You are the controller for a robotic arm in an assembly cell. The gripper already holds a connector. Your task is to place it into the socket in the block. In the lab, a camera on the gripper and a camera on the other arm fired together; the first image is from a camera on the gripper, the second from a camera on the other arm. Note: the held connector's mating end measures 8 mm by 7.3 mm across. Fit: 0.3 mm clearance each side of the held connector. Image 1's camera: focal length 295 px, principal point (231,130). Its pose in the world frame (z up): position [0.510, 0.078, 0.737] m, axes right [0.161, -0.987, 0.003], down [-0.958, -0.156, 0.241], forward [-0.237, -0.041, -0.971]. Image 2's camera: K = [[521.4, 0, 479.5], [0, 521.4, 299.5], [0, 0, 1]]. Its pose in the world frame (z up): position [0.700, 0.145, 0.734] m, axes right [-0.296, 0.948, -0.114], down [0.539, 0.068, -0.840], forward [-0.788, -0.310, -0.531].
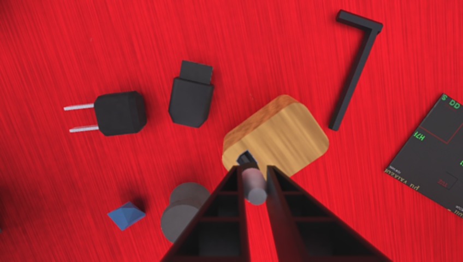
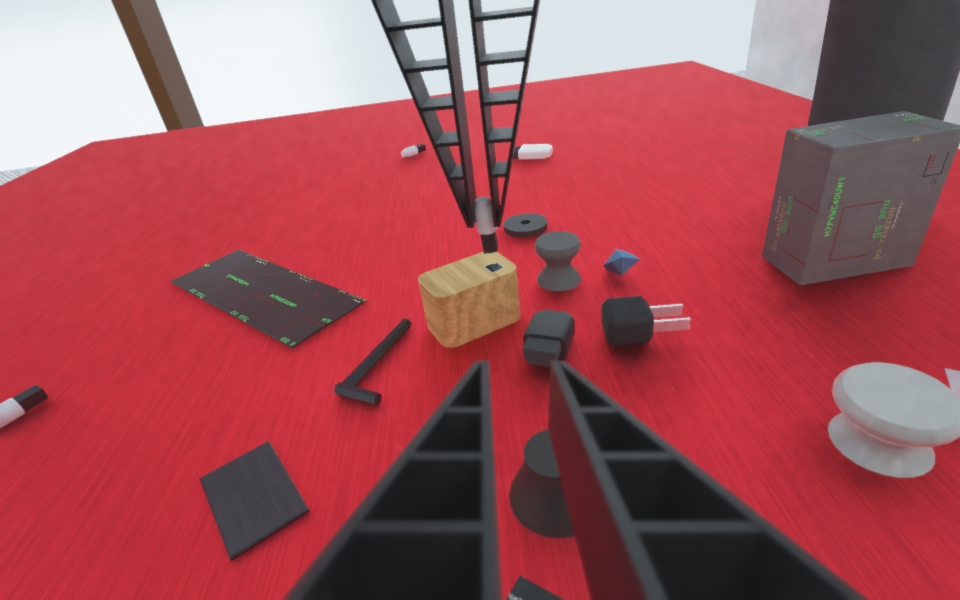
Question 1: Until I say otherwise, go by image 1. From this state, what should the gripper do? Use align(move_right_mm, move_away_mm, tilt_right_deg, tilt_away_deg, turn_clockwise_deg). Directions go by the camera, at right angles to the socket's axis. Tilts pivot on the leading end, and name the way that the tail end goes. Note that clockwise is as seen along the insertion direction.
align(-0.5, -1.0, -3, 2, -37)
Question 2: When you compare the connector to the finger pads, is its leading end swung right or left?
left
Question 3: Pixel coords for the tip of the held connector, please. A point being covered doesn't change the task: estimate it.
(248,170)
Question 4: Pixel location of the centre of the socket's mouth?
(246,160)
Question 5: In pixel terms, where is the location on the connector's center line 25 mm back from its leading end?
(255,191)
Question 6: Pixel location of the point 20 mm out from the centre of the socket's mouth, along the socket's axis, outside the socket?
(248,176)
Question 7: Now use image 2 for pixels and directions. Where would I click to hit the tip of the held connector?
(491,249)
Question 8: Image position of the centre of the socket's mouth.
(494,267)
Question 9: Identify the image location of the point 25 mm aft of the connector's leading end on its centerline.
(483,207)
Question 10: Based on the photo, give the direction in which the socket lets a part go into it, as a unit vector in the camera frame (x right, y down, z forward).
[0.11, 0.84, 0.53]
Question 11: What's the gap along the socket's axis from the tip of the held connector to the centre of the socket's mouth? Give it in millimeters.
10.4 mm
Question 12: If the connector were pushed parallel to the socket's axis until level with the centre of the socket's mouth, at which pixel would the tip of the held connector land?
(493,266)
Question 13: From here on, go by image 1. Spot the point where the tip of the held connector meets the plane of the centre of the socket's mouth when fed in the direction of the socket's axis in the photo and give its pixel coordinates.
(247,162)
